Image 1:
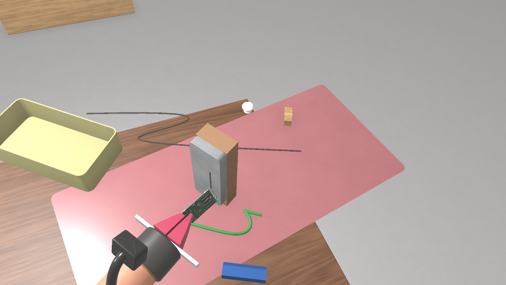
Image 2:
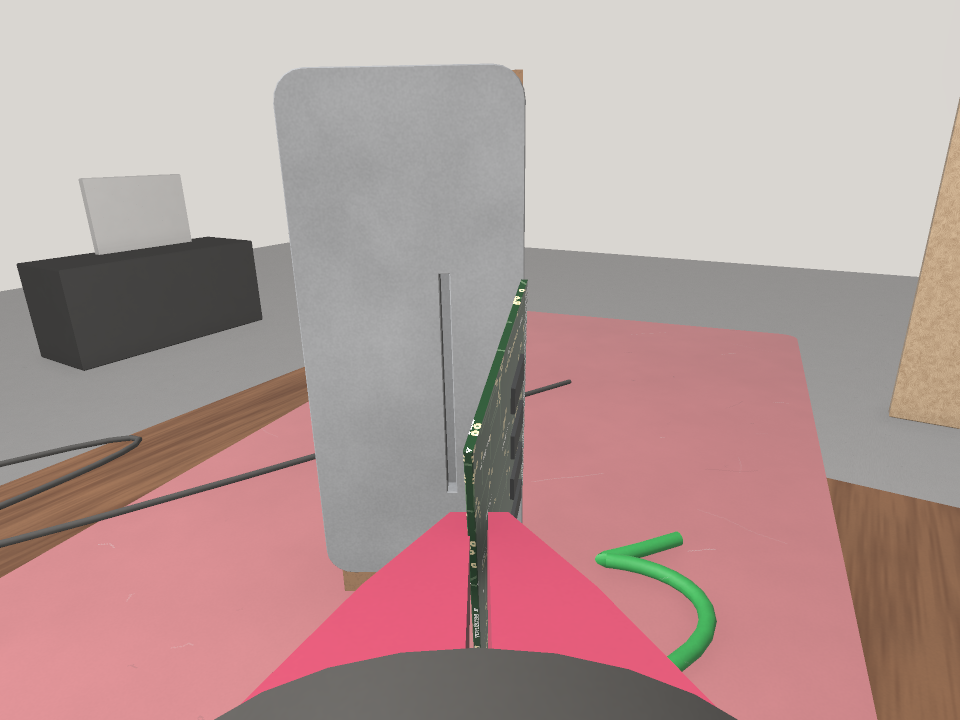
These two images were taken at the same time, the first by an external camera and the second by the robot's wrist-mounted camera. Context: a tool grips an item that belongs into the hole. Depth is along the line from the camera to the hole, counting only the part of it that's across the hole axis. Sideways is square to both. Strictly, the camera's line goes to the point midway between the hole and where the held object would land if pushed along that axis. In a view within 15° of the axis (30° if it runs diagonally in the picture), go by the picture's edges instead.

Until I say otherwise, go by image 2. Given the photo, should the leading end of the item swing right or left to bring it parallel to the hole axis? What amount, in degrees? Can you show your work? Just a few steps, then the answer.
Leading end at [522, 392]
50 mm back along its center line: [485, 539]
If it were straight, that would be at [538, 491]
The difference has a component of 52.5 px left
At about 5.04 px/mm, that's 52.5 / 5.04 = 10.4 mm
Its tail end leans asin(10.4 / 50) = 12° that way, so its leading end points right
Final answer: left, 12°

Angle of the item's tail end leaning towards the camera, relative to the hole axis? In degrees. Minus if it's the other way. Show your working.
If it were straight, the item would be seen about 23° from end-on
It's seen about 38° from end-on
Its tail end leans 38 - 23 = 15° farther from the camera, so its leading end points closer to the camera
Final answer: -15

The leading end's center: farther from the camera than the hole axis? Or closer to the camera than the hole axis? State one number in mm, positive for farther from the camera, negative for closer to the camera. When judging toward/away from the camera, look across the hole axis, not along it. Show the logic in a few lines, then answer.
Image 2: leading end at [522, 392], hole at [448, 390]
Image 1: leading end at [214, 193], hole at [210, 183]
Let g be the gap along the axis, d the offset away from image 2's camera, and s the offset to the right in image 2
s ≈ 21.0 mm
In image 2 it looks -2.0 mm out along the axis: 0.38 g + 0.91 d - 0.14 s = -2.0
In image 1 it looks 8.9 mm out along the axis: 0.92 g + 0.35 d - 0.14 s = 8.9
Solving: g = 14.8 mm, d = -5.2 mm
Final answer: -5.2

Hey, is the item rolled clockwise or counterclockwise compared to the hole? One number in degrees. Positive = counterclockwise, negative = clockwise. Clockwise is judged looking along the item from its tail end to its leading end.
-1

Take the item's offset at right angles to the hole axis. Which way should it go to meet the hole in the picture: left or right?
Left

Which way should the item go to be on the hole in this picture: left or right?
left
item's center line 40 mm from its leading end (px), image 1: [196, 209]
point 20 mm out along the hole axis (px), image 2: [444, 418]
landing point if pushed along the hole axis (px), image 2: [519, 373]
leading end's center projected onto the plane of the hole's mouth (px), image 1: [219, 187]

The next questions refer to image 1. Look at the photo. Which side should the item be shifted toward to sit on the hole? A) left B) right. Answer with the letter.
A

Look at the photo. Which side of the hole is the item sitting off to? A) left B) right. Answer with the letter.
B
